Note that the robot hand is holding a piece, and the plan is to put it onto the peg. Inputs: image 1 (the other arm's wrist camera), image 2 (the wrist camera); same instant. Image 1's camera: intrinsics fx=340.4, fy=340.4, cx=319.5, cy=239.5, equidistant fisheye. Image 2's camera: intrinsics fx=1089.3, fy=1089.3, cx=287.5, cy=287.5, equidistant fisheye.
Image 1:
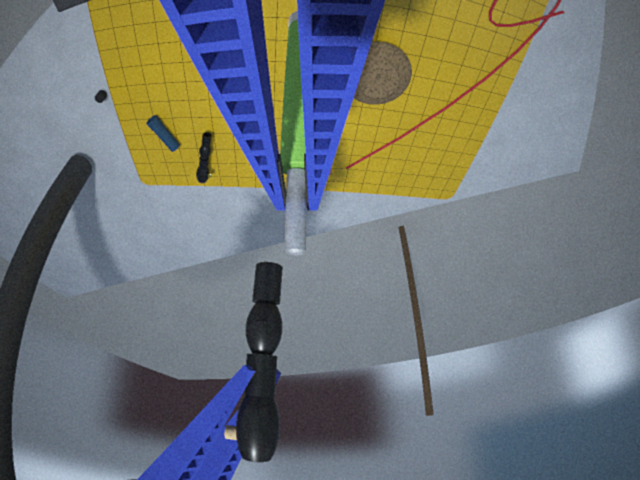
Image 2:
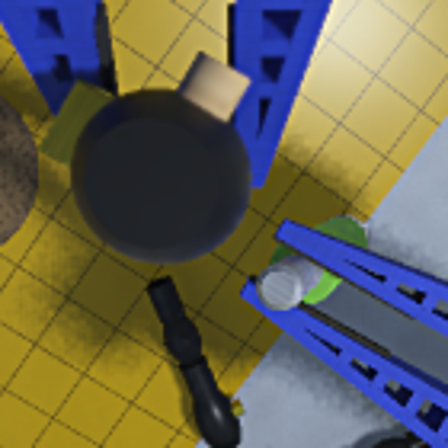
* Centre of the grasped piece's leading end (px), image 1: [269, 266]
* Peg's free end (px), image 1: [295, 253]
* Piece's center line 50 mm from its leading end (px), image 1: [261, 361]
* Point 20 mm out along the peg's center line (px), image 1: [294, 298]
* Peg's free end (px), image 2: [278, 288]
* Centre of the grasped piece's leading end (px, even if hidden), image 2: [196, 148]
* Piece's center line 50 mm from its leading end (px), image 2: [180, 161]
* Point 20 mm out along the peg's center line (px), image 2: [261, 300]
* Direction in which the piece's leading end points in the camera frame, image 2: [-0.03, -0.17, 0.99]
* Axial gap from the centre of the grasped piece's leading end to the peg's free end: 1.4 mm
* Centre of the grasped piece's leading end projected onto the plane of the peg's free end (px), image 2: [198, 148]
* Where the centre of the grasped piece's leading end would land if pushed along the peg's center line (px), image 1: [269, 263]
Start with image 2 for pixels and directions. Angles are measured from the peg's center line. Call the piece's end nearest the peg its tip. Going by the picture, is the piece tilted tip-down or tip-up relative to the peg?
tip-up
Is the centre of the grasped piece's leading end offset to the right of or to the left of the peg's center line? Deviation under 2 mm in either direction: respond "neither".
Left
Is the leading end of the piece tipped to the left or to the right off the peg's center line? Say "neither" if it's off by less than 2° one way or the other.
Left
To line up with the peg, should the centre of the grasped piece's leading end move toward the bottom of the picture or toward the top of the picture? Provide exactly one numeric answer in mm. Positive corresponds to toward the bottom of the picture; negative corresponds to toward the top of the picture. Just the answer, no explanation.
28.2
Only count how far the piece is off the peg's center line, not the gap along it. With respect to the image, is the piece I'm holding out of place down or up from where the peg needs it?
up
